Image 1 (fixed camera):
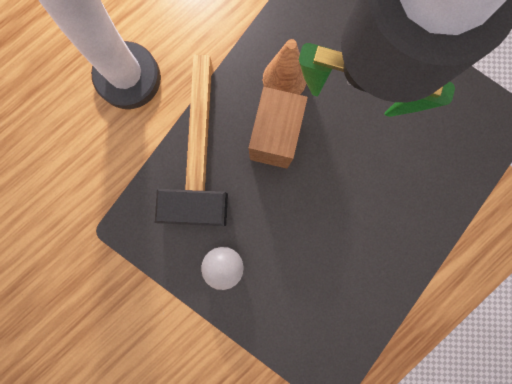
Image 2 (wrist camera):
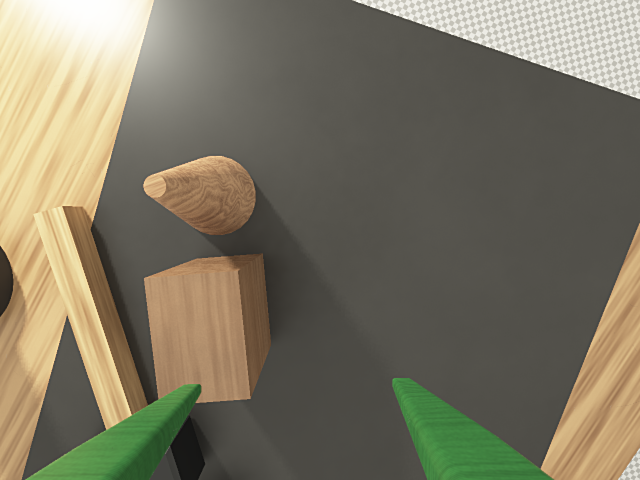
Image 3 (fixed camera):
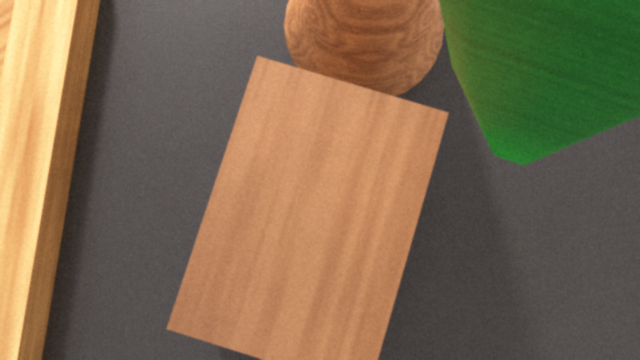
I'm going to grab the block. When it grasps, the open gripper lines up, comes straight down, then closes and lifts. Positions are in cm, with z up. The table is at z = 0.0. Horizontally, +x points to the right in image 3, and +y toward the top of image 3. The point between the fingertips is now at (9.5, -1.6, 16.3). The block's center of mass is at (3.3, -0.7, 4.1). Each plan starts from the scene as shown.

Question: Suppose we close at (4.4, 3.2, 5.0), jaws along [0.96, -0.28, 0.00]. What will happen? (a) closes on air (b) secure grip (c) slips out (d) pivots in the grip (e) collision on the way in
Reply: c

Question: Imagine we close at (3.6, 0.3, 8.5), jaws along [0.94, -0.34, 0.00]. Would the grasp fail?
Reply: Yes.

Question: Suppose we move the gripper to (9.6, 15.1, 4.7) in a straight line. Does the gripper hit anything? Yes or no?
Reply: No

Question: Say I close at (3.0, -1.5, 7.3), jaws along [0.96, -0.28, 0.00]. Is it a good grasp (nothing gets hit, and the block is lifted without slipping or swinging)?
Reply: Yes

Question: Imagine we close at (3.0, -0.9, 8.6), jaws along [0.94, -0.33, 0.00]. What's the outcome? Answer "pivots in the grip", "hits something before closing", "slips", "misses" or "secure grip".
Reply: misses

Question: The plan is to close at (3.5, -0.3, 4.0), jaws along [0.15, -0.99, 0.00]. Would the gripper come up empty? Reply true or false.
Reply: true

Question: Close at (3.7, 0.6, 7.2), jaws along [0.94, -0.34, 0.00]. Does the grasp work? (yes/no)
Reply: yes

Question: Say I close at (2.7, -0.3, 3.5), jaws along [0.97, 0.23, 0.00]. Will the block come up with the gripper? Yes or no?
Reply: No

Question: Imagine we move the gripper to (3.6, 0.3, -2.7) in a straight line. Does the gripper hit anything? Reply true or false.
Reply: true

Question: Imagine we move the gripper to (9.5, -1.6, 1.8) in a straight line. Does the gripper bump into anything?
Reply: Yes

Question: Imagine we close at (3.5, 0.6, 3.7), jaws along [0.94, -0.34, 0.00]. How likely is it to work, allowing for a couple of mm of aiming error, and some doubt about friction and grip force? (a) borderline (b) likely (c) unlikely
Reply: b

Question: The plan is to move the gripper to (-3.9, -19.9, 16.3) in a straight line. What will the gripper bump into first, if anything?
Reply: Nothing
